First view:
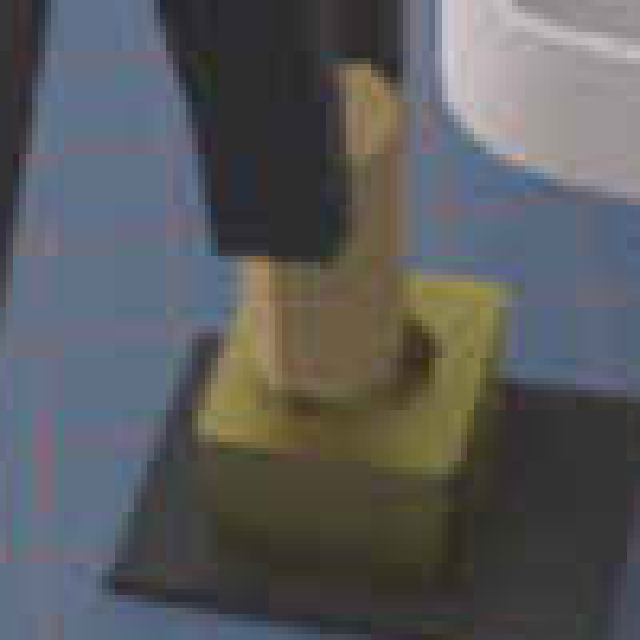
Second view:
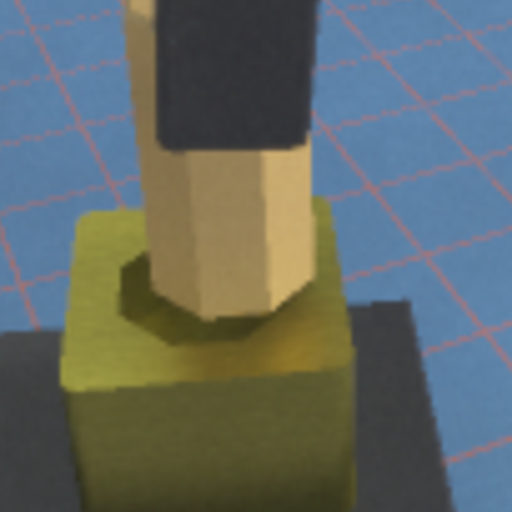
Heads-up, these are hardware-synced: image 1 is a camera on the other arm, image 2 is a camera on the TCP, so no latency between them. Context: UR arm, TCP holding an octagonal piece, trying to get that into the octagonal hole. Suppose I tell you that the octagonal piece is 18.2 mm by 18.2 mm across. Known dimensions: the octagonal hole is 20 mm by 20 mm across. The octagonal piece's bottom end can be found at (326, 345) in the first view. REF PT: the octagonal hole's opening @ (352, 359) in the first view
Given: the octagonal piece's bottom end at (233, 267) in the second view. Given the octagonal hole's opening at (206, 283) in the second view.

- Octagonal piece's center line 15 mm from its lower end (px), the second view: (225, 161)
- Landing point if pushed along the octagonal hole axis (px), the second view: (234, 280)
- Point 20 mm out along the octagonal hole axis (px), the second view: (194, 141)
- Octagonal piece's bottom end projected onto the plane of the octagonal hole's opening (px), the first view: (326, 356)
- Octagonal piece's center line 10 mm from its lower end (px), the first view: (324, 286)
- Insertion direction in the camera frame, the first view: [0.10, 0.56, 0.82]
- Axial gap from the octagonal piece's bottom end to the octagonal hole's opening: 1.9 mm
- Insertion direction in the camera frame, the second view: [0.00, 0.85, 0.52]
